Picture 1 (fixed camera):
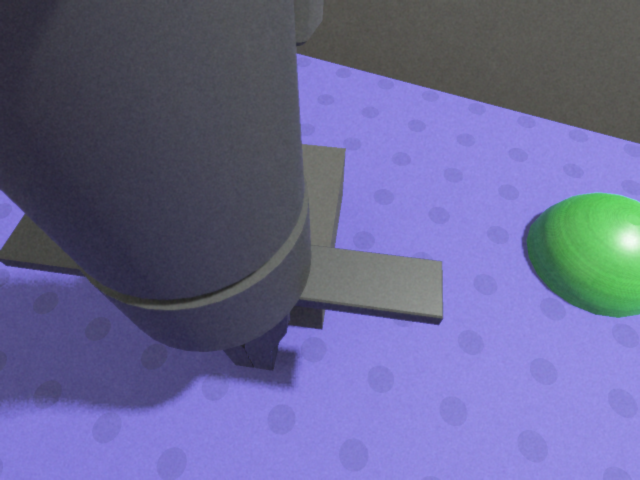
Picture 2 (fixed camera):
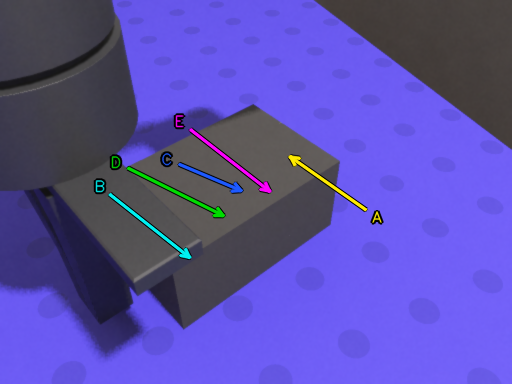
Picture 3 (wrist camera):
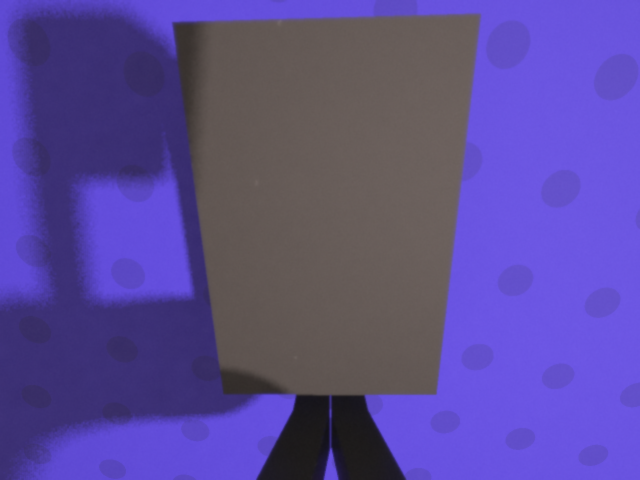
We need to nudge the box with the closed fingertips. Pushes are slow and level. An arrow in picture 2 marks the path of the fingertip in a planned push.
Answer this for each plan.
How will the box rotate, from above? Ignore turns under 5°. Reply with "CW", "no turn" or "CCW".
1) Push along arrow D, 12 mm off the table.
no turn
